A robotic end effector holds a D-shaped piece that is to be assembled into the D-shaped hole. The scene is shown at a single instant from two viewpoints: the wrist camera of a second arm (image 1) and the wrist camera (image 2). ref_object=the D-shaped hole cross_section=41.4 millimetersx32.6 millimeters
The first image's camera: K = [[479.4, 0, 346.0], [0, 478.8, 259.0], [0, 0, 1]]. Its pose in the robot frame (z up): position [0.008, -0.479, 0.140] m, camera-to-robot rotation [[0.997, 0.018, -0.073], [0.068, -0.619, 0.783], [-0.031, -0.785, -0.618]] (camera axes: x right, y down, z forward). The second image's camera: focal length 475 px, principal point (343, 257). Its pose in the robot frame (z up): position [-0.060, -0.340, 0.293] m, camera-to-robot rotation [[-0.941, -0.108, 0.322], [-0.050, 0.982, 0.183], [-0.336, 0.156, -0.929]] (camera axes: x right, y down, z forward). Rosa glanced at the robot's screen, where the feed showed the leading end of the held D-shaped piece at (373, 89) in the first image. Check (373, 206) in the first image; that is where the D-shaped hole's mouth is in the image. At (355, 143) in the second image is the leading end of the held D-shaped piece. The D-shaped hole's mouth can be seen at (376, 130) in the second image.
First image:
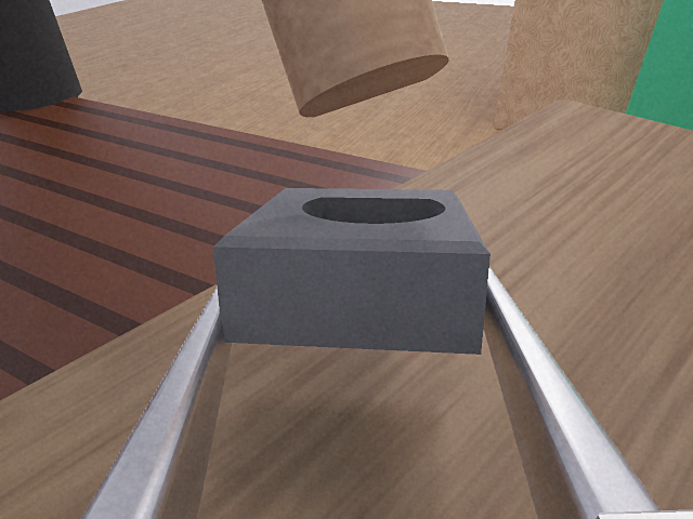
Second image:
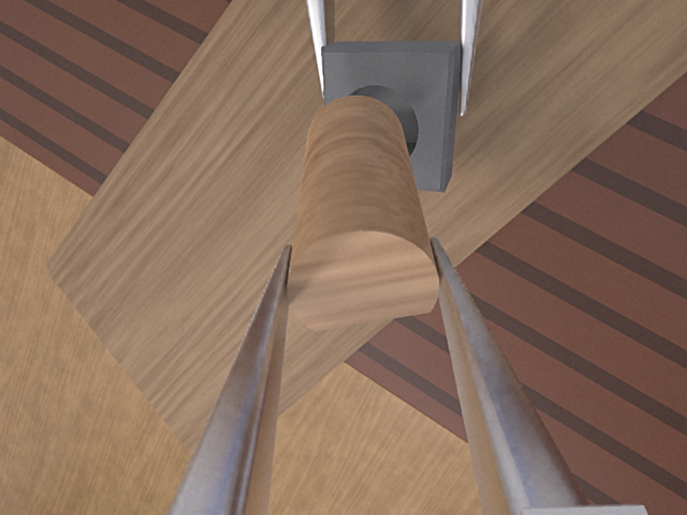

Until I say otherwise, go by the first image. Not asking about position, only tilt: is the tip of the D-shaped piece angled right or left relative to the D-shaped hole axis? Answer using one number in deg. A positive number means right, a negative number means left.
18
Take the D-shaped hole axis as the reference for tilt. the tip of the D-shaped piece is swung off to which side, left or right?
right
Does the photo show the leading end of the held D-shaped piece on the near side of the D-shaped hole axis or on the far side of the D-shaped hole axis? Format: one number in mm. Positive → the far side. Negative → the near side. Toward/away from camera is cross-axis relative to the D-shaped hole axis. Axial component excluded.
-2.6
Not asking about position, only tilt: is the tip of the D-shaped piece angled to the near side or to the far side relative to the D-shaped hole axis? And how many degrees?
near side, 10°
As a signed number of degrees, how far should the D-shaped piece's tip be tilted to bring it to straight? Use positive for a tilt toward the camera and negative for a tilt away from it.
-10°
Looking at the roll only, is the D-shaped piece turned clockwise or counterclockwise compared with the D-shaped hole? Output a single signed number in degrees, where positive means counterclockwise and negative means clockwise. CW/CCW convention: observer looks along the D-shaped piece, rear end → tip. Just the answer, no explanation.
10
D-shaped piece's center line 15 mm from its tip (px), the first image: (355, 32)
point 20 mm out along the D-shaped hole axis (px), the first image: (373, 135)
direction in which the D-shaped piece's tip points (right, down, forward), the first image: [0.31, 0.94, 0.12]
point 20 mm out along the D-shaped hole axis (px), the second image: (363, 141)
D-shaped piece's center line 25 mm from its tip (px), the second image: (356, 171)
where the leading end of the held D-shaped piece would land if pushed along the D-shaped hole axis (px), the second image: (376, 124)
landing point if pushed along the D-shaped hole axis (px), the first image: (371, 208)
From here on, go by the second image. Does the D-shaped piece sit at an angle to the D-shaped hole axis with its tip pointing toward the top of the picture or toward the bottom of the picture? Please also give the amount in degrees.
up, 8°
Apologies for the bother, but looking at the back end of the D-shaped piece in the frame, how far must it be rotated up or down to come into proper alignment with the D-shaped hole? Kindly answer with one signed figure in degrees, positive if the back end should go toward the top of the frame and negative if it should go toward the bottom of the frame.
+8°
